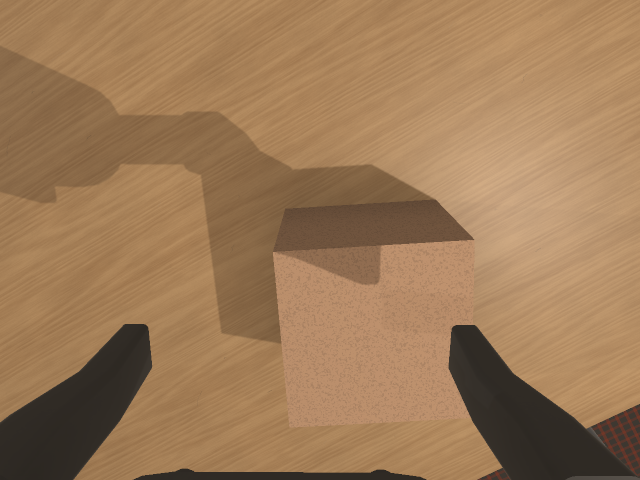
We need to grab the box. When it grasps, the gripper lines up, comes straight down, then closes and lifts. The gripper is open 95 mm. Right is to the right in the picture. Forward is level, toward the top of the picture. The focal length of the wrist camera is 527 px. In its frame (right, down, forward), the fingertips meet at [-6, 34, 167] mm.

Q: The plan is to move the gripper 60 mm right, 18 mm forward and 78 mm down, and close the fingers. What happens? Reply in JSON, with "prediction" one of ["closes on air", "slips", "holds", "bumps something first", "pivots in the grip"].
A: {"prediction": "bumps something first"}

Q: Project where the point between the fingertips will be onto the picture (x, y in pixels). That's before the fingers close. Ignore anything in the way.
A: [440, 227]

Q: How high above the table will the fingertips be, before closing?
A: 45 mm
